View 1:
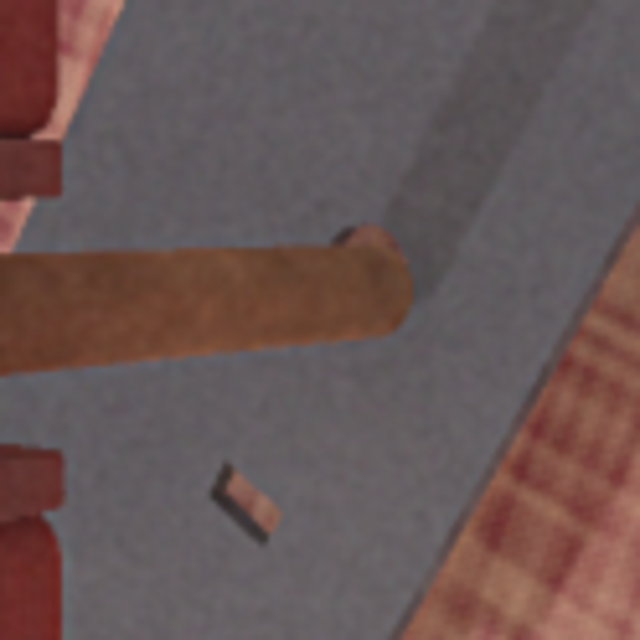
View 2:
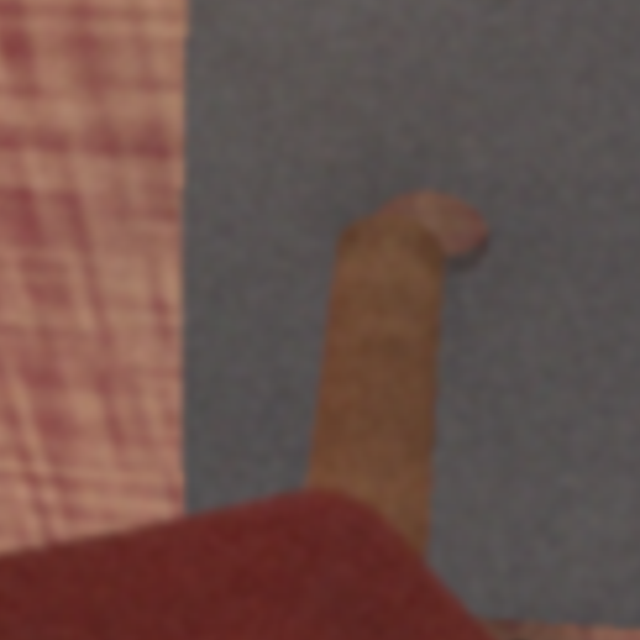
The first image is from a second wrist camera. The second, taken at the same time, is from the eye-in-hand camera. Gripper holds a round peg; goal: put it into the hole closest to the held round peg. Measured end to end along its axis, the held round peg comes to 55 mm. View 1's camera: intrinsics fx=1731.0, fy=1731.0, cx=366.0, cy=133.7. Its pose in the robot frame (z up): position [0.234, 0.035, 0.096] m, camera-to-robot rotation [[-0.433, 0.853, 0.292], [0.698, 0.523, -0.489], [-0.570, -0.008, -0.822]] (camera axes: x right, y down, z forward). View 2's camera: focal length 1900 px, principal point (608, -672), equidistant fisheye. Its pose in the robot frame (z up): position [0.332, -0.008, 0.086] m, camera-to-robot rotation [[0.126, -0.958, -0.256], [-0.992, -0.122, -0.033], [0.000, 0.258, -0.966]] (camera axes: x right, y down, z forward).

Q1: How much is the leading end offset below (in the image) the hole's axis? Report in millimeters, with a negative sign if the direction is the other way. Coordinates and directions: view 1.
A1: 1
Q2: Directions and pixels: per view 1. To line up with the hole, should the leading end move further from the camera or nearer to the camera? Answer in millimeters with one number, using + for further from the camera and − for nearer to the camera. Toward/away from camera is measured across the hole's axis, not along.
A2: 1
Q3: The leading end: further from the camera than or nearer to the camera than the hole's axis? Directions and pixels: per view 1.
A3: nearer
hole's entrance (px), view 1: (363, 274)
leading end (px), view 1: (374, 290)
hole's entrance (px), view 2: (429, 236)
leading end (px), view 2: (390, 252)
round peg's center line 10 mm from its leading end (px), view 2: (376, 408)
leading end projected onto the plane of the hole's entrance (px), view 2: (393, 235)
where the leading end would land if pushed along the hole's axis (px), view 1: (387, 289)
